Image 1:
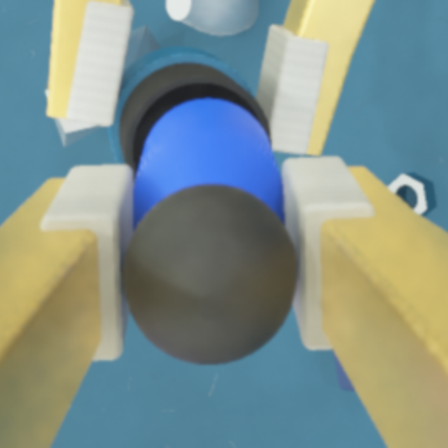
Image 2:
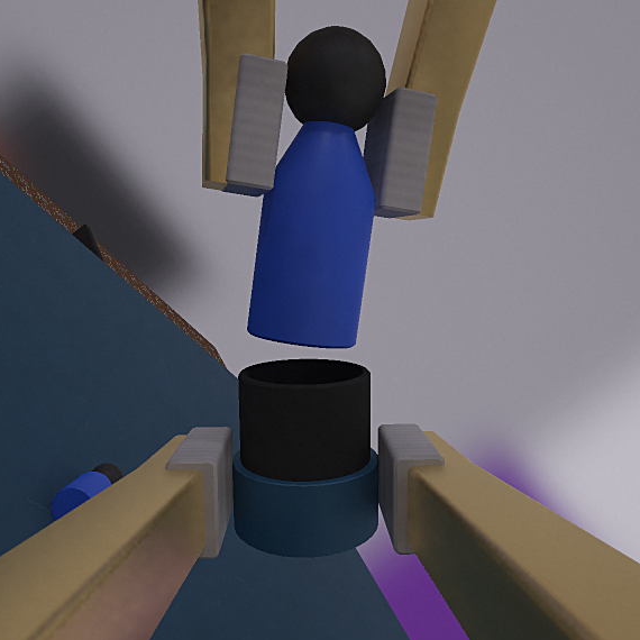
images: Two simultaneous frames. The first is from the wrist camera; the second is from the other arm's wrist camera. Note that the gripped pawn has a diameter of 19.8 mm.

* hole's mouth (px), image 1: [199, 149]
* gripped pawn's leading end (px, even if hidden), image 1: [207, 162]
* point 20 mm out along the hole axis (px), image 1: [221, 181]
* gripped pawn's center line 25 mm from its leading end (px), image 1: [209, 212]
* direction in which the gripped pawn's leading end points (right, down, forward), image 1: [-0.06, -0.08, 1.00]
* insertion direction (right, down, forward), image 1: [-0.20, -0.07, 0.98]
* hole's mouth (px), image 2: [304, 371]
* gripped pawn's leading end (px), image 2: [301, 338]
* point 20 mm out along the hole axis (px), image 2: [303, 259]
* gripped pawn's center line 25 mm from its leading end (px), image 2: [319, 199]
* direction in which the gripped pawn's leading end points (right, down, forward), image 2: [-0.13, 0.99, 0.09]
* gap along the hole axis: 5.7 mm
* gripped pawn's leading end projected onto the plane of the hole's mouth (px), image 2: [301, 370]
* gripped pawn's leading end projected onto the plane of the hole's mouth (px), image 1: [202, 153]
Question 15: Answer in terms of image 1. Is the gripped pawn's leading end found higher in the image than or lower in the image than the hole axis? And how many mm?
0.8 mm lower
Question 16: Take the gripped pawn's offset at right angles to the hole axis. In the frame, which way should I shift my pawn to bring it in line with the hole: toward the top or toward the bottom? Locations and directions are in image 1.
top
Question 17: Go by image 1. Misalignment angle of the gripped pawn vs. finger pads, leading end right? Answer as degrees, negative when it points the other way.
0
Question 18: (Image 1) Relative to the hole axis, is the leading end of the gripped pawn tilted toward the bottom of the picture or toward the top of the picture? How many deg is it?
0 degrees
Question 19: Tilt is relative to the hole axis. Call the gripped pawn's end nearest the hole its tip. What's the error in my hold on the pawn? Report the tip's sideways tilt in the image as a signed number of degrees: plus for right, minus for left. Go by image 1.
8°
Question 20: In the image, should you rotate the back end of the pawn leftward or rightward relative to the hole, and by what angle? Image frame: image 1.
Rightward, 8°
